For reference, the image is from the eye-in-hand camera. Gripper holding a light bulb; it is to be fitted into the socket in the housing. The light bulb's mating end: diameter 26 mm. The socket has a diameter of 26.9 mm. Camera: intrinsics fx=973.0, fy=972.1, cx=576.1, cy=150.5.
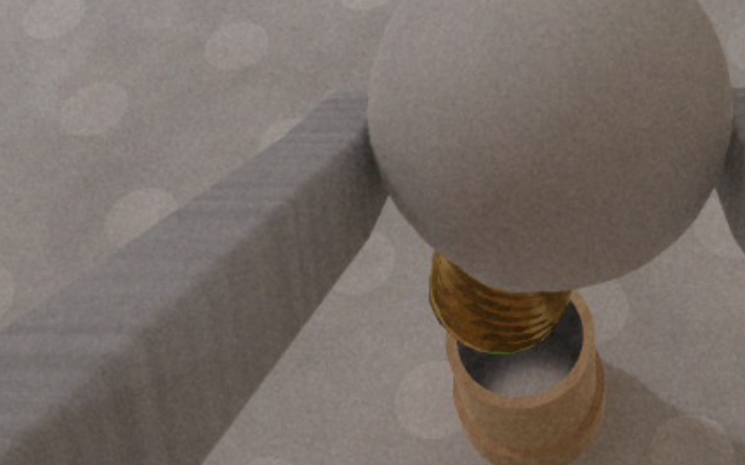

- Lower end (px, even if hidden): (497, 292)
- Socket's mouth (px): (520, 335)
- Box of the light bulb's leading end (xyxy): [433, 237, 558, 351]
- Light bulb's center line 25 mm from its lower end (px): (517, 224)
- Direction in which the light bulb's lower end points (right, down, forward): [-0.20, 0.57, 0.80]
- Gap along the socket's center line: 28 mm
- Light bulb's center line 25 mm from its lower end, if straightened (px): (482, 226)
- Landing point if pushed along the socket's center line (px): (509, 351)
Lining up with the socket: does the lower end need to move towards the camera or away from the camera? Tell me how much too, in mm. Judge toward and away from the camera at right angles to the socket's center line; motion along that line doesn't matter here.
3 mm away
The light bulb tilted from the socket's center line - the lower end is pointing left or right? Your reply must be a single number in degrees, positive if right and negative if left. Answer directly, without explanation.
-13
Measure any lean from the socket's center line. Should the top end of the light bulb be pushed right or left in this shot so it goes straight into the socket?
Left.
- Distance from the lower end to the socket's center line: 4 mm
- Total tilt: 13°
